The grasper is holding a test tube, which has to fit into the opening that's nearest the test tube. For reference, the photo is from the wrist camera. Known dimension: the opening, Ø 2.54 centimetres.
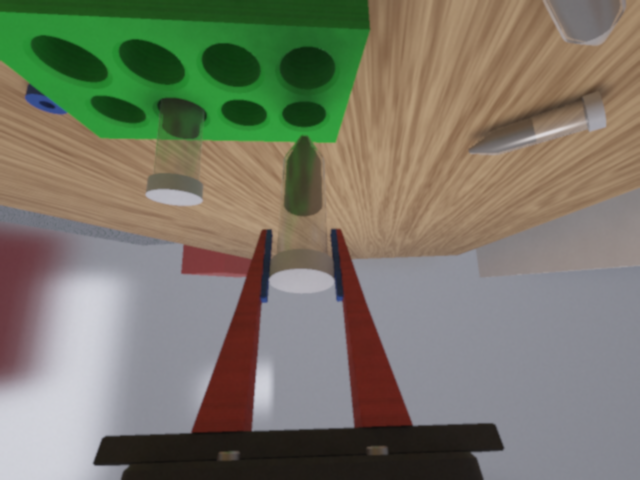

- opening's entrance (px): (304, 118)
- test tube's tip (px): (304, 138)
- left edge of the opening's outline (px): (282, 118)
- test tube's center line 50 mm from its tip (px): (303, 208)
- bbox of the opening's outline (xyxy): [282, 103, 326, 130]
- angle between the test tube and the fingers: 8°
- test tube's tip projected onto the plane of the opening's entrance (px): (304, 121)
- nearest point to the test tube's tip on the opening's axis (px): (304, 135)
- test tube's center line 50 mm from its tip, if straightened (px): (305, 222)
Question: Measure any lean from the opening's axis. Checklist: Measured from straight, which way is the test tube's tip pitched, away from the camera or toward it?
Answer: The tip is pitched 20° away from the camera.
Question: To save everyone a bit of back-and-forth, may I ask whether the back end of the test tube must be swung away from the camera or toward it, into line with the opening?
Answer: Away
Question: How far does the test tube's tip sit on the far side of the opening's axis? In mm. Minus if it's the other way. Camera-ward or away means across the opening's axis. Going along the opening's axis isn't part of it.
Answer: 3
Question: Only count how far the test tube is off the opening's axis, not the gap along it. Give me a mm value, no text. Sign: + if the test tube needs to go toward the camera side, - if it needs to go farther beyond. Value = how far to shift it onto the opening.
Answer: 3
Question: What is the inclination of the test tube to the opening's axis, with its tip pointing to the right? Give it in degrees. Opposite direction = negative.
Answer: 1
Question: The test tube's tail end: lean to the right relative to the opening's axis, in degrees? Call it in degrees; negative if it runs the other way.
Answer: -1
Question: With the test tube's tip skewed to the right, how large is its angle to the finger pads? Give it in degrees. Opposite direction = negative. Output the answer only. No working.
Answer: 1
